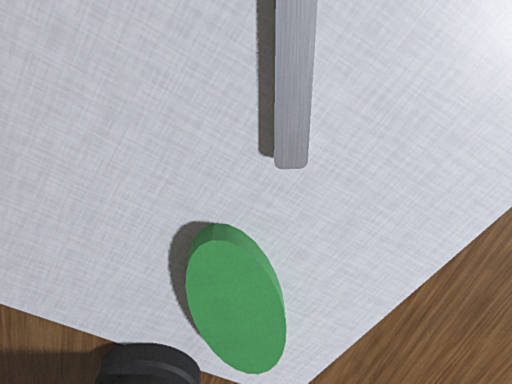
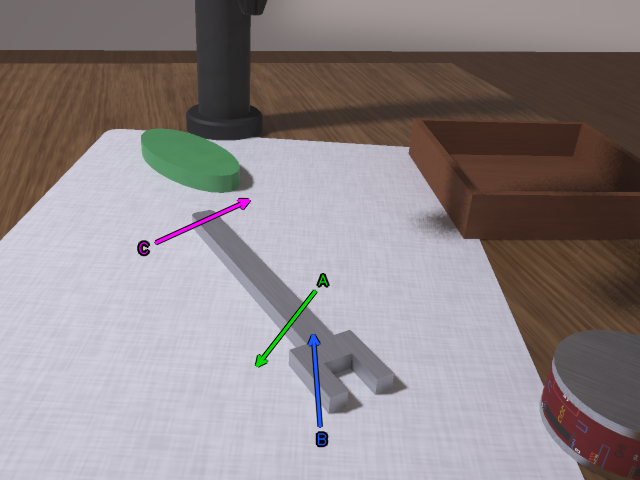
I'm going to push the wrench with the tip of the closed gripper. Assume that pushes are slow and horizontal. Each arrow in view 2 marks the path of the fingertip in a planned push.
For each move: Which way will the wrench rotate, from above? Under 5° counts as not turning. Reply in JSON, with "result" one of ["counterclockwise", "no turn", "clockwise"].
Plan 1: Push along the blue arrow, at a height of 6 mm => {"result": "counterclockwise"}
